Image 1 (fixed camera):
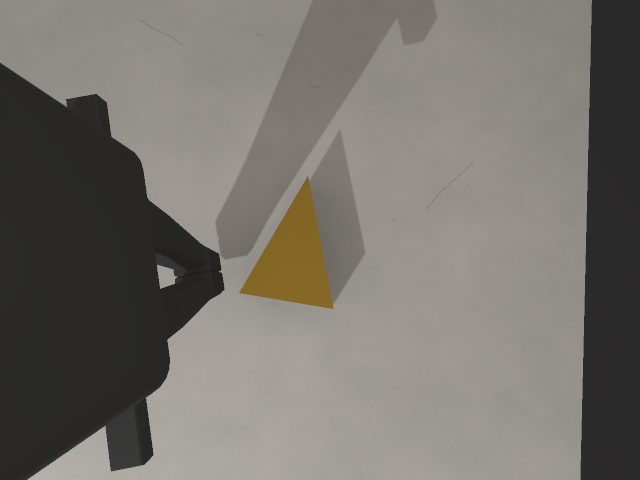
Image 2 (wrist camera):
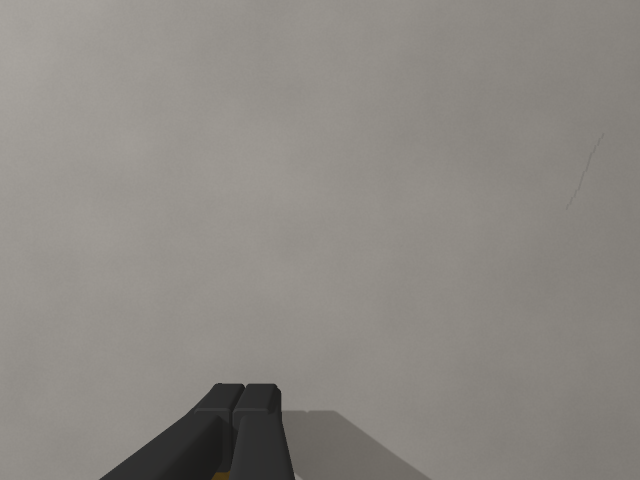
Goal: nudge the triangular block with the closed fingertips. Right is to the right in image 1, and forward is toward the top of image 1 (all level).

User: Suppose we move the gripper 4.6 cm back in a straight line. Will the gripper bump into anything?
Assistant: No
